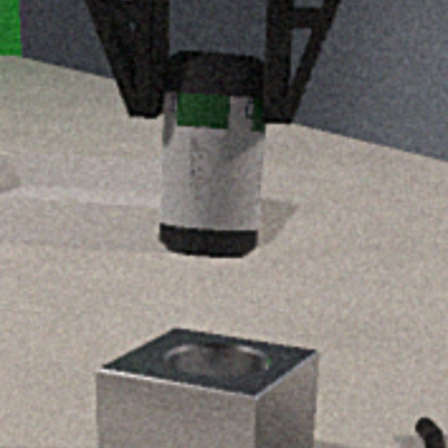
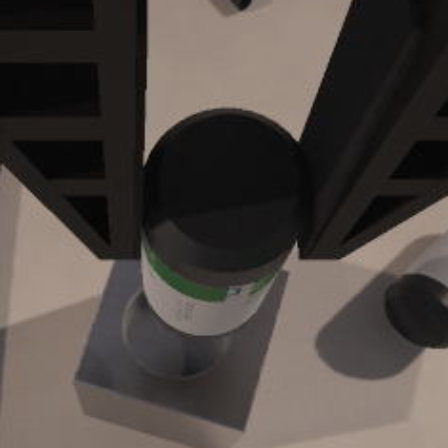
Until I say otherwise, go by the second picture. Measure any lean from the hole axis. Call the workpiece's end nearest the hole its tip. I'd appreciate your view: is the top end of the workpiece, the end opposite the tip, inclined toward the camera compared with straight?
Yes

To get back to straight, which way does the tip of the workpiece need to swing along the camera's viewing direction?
Toward the camera

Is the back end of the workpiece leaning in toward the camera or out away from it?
toward

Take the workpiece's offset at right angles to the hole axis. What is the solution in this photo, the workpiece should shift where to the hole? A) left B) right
A

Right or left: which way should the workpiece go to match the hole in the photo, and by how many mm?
Left, 3.0 mm

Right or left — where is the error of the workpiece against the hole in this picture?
Right
